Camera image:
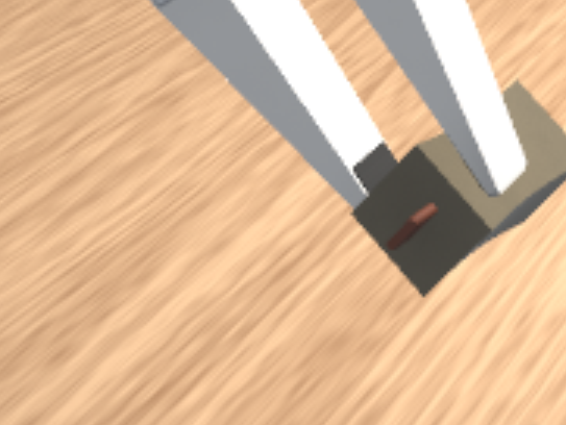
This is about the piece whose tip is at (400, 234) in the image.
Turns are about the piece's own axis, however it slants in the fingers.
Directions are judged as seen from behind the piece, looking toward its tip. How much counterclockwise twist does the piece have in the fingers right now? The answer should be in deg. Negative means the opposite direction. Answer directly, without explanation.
-15
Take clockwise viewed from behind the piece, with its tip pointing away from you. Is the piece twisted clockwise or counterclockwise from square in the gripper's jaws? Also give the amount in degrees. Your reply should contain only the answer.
15° clockwise
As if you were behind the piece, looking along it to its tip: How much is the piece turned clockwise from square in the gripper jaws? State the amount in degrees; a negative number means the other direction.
15
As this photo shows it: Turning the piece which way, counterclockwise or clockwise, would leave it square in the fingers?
Clockwise
